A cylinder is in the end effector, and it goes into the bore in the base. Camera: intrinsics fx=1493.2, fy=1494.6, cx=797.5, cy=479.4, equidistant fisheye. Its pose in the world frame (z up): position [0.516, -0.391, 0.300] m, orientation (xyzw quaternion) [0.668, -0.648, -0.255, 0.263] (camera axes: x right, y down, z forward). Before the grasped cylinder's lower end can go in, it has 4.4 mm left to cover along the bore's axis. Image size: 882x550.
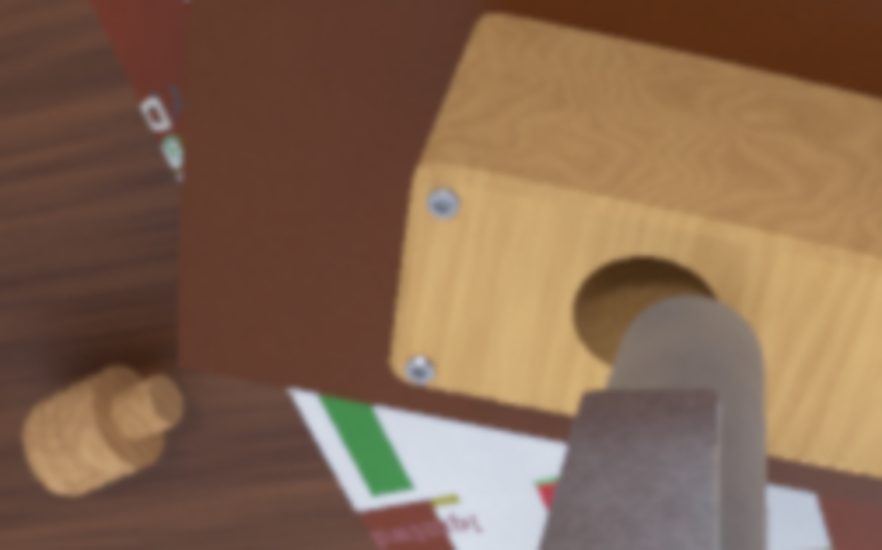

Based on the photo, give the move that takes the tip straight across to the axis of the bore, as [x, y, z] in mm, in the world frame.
[6.2, 7.4, 0.0]

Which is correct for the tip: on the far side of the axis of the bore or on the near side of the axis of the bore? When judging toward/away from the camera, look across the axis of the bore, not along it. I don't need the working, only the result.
far side

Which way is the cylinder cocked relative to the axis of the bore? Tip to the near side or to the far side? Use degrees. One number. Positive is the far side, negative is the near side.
+23.8

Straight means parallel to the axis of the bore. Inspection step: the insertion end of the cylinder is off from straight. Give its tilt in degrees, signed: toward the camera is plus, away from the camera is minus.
-23.8°

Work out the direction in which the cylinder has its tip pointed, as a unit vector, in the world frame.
[-0.40, 0.01, -0.91]

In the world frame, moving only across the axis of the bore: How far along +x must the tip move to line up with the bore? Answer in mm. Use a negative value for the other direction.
+6.2

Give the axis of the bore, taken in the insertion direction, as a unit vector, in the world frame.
[0.00, 0.00, -1.00]

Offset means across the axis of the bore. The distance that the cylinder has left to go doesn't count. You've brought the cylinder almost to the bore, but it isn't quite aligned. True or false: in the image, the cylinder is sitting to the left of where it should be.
False

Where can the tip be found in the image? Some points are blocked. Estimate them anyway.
[691, 365]

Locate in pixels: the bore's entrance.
[646, 317]

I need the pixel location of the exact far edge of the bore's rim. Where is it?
[640, 375]

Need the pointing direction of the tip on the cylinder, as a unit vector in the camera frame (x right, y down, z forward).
[-0.03, -0.33, 0.94]

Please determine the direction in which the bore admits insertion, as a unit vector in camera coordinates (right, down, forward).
[0.00, -0.68, 0.73]

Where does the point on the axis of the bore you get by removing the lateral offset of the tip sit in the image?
[644, 334]

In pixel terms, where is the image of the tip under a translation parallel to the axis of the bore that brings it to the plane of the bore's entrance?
[692, 349]
